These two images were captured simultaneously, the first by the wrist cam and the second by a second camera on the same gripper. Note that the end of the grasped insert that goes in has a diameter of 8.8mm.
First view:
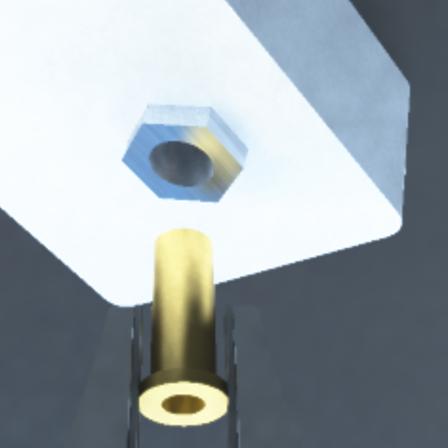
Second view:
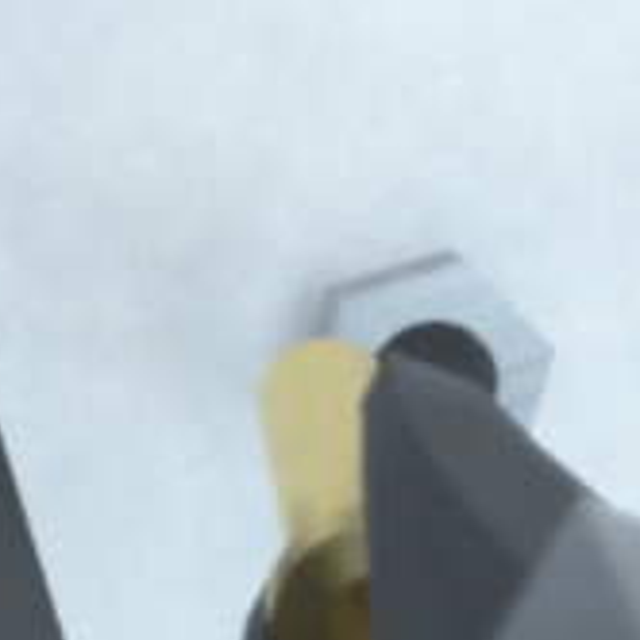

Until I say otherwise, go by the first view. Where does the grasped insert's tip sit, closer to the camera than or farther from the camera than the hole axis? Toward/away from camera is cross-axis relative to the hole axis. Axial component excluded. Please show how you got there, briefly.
The first view: leading end at (183, 245), hole at (181, 164)
The second view: leading end at (322, 398), hole at (431, 386)
Let g be the gap along the axis, d the offset away from the first view's camera, and s the offset to the right in the first view
s ≈ 3.5 mm
In the first view it looks 11.4 mm out along the axis: 0.75 g + 0.66 d - 0.01 s = 11.4
In the second view it looks -4.2 mm out along the axis: 0.4 g - 0.88 d + 0.24 s = -4.2
Solving: g = 7.3 mm, d = 9.0 mm
Answer: Farther
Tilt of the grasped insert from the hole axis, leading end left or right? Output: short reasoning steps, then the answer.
Leading end at (183, 245)
20 mm back along its center line: (183, 369)
If it were straight, that would be at (151, 364)
The difference has a component of 31.6 px right
At about 7.56 px/mm, that's 31.6 / 7.56 = 4.2 mm
Its back end leans asin(4.2 / 20) = 12° that way, so its leading end points left
Answer: Left
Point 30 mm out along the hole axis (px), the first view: (130, 340)
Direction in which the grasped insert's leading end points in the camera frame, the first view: [0.00, -0.73, 0.69]
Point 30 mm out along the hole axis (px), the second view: (583, 546)
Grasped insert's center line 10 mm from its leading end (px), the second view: (342, 475)
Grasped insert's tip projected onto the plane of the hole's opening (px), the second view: (299, 366)
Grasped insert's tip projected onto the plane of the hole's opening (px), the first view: (193, 208)
